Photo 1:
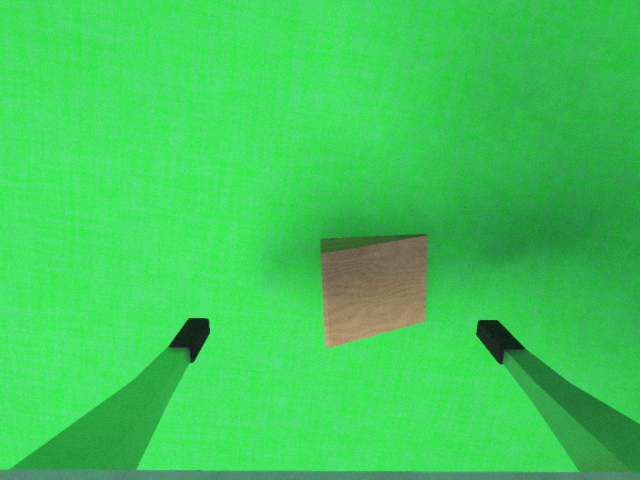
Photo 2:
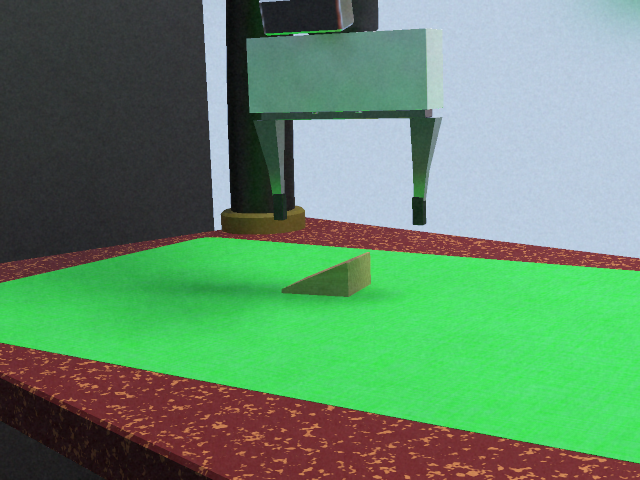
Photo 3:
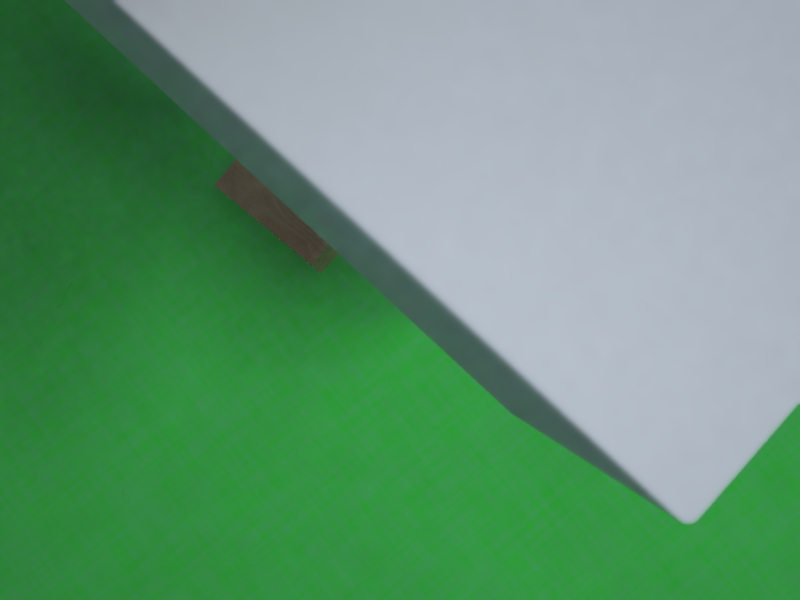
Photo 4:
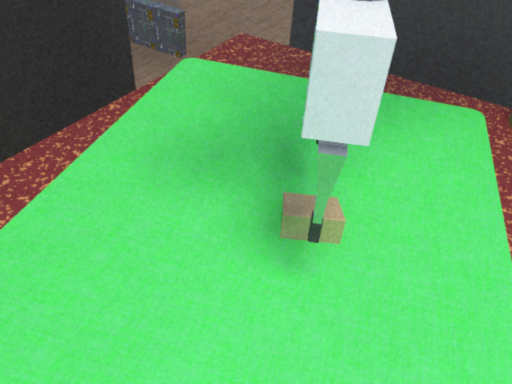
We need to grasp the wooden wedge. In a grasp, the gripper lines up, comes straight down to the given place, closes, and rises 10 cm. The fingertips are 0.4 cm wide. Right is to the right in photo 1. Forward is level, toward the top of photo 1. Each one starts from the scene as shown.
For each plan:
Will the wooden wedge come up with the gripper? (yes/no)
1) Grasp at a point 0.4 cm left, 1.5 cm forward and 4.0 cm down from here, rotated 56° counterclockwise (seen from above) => no
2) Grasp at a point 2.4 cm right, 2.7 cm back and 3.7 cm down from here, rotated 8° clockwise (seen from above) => no
